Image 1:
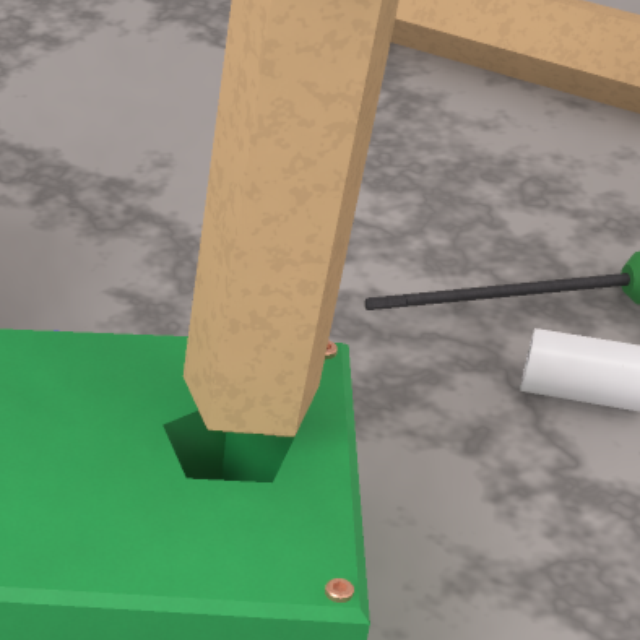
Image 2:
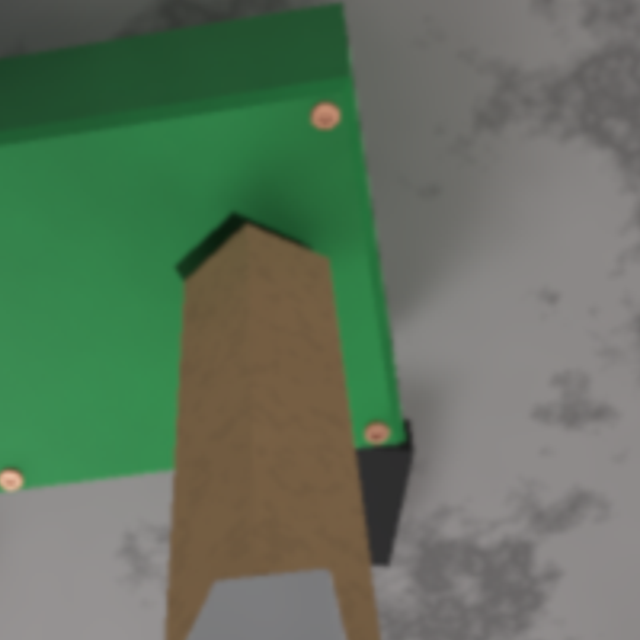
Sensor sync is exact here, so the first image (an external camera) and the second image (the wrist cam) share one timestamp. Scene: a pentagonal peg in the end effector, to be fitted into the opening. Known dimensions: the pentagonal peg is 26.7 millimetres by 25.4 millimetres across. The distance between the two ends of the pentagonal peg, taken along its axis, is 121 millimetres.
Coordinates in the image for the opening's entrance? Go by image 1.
[229, 442]
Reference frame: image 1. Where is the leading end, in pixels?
[250, 399]
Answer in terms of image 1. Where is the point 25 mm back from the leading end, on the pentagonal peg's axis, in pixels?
[267, 296]
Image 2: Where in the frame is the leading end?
[260, 287]
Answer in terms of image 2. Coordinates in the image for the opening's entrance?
[246, 276]
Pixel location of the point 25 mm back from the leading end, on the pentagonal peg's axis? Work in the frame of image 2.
[263, 363]
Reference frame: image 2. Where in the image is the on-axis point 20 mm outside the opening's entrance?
[243, 332]
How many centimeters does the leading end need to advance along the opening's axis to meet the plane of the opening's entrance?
0.9 cm
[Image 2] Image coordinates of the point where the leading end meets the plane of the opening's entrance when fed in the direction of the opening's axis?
[261, 262]
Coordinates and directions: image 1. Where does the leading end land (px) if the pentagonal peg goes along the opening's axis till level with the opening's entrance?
[245, 435]
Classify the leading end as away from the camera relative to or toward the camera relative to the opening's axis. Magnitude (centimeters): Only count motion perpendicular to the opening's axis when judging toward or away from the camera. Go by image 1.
0.3 cm away
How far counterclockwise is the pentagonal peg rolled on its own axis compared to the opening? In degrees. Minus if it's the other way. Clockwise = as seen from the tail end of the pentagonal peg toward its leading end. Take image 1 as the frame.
0
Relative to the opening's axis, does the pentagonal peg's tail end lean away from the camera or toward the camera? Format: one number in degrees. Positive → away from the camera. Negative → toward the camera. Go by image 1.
0
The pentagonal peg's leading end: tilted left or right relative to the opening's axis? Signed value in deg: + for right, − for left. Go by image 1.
-2
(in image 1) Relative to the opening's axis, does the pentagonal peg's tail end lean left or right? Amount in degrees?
2° right
